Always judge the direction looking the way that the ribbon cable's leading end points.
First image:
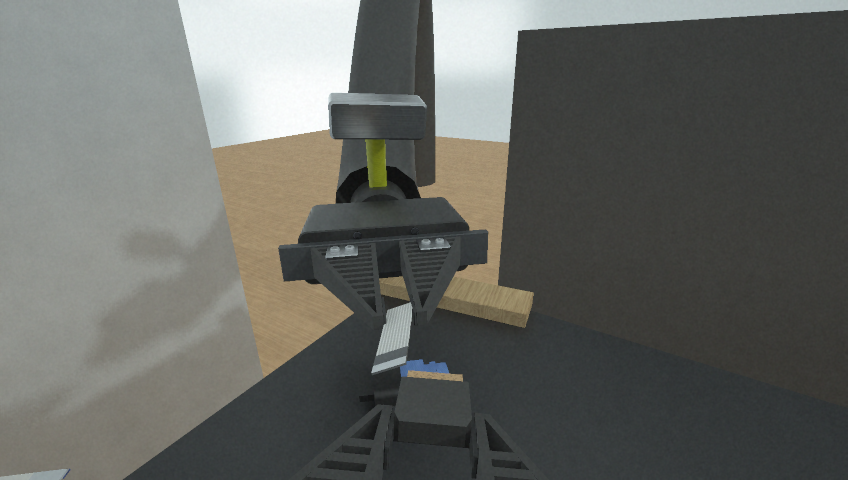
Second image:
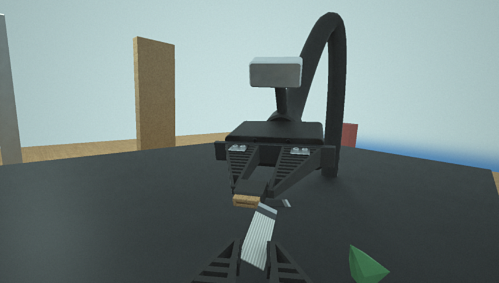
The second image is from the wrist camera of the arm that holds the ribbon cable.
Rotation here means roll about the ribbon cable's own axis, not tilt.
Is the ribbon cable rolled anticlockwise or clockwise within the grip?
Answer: Clockwise
